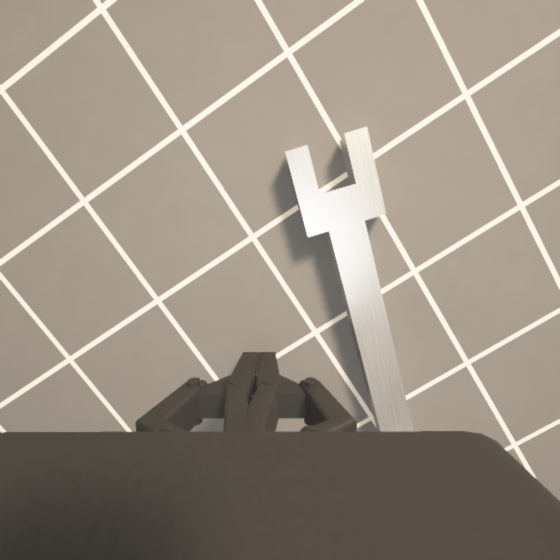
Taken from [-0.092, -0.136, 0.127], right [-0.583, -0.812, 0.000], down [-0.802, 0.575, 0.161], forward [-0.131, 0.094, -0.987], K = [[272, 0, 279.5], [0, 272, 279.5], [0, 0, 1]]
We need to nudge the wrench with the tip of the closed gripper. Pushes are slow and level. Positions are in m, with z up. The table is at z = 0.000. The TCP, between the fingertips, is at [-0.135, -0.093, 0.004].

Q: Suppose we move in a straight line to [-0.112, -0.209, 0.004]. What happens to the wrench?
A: It slides, and turns clockwise by about 30° (seen from above).
